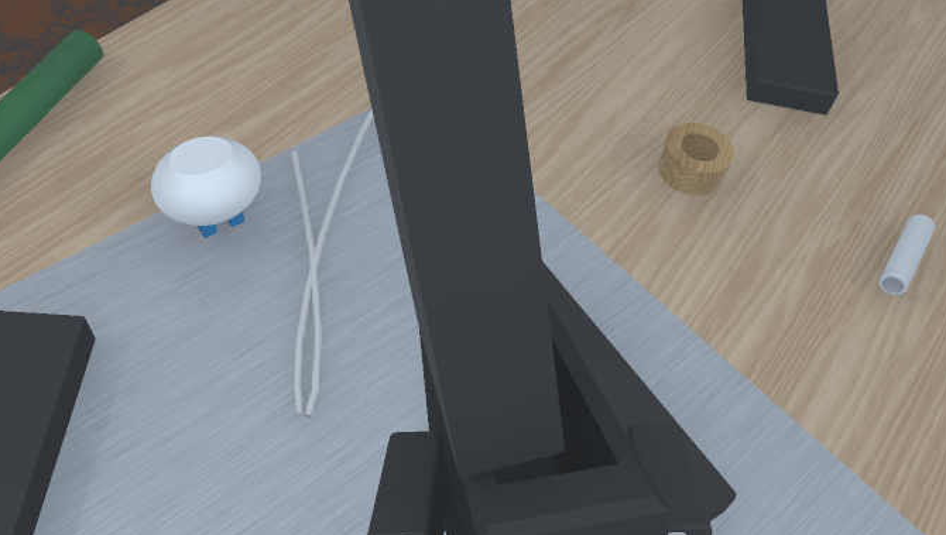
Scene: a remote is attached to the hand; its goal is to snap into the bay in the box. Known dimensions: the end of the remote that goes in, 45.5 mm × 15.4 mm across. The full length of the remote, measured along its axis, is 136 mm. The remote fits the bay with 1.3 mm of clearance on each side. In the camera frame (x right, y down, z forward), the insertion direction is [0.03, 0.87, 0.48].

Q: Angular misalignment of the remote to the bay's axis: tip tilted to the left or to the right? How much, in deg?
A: 5 degrees right

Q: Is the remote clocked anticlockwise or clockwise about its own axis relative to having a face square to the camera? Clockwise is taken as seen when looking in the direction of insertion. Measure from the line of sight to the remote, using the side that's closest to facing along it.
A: anticlockwise

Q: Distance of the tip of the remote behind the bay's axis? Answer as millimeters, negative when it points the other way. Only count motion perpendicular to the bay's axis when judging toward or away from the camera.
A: -1

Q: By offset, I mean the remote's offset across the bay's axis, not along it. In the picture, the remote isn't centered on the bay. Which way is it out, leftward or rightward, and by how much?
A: Leftward, 6 mm

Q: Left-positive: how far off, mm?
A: 6 mm

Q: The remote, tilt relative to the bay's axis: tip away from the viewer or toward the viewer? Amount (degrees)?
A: 2 degrees away

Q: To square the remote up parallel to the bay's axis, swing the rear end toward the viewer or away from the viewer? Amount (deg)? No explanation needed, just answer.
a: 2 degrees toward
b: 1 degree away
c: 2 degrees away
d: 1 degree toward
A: c

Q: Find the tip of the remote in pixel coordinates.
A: (482, 383)

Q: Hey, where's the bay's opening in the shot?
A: (520, 384)

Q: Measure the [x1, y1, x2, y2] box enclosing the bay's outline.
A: [444, 311, 619, 485]

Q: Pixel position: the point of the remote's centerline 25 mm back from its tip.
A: (458, 247)

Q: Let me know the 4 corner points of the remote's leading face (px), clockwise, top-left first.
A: (426, 327), (493, 311), (554, 454), (468, 476)

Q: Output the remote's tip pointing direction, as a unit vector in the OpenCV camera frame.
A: [0.12, 0.84, 0.52]

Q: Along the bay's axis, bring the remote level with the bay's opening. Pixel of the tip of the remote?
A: (483, 389)

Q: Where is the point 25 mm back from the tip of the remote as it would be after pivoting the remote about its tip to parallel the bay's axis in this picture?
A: (474, 242)
